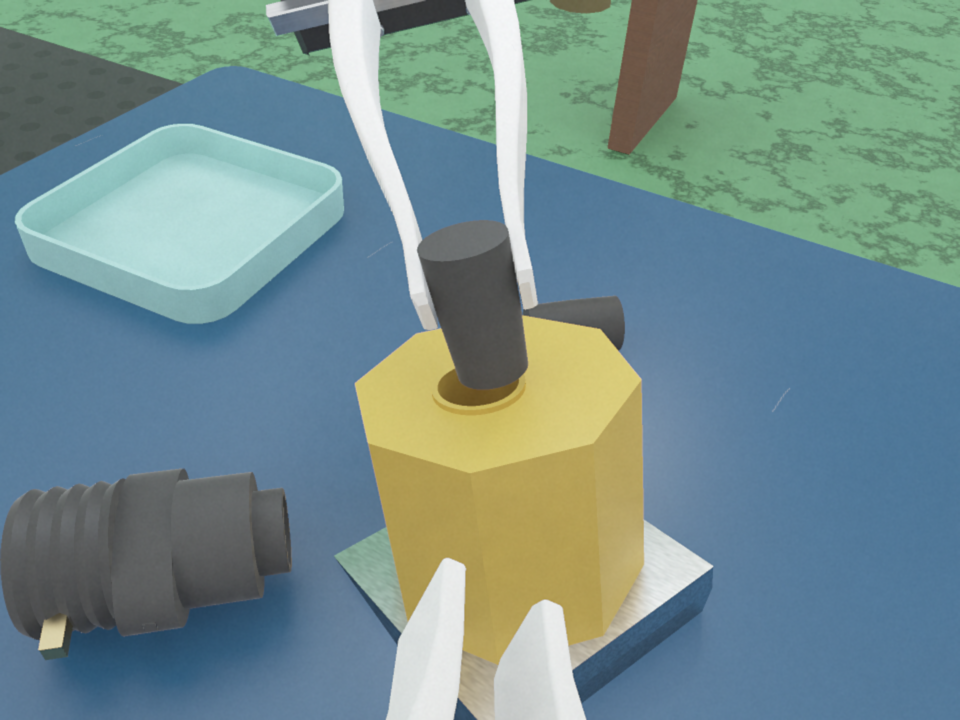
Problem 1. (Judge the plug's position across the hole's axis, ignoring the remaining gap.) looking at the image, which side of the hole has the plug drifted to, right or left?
right

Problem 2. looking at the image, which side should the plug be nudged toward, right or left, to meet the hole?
left

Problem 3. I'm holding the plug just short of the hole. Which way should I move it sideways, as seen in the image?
Left.

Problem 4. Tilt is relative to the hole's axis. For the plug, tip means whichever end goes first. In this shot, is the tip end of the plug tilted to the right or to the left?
It's tilted to the right.

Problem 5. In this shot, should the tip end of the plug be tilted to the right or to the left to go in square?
It should be tilted to the left.

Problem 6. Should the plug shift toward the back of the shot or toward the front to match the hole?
Toward the front
